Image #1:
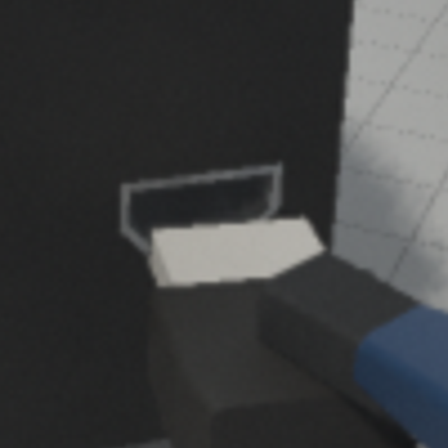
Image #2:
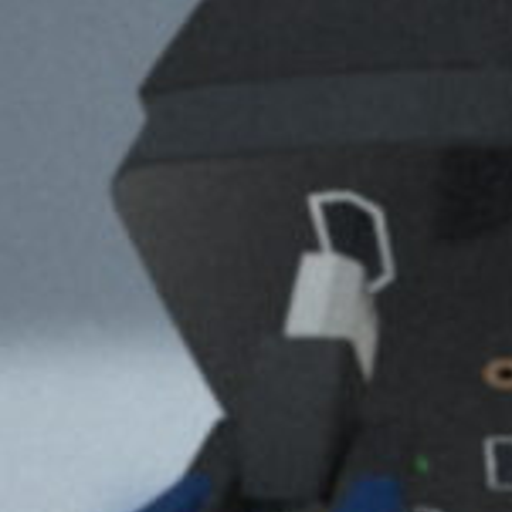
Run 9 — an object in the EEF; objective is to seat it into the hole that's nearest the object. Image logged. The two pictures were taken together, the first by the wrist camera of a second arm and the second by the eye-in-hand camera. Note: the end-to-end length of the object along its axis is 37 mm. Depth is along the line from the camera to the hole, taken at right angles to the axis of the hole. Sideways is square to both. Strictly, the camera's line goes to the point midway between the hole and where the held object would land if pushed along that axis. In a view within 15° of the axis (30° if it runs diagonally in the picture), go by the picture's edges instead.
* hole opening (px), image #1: (200, 210)
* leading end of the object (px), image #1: (227, 252)
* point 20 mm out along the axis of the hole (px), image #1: (257, 295)
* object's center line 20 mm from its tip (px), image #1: (271, 345)
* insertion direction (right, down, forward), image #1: [-0.31, -0.39, 0.87]
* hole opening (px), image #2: (354, 245)
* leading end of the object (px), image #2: (345, 293)
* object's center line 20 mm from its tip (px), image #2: (323, 412)
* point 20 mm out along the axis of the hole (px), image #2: (333, 344)
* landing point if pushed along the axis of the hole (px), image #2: (355, 245)
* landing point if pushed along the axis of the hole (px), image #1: (200, 211)
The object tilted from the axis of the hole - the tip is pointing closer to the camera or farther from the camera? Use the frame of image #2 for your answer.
closer
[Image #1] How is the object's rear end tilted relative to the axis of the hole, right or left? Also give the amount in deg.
5° left
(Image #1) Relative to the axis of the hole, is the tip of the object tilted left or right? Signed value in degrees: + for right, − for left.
+5
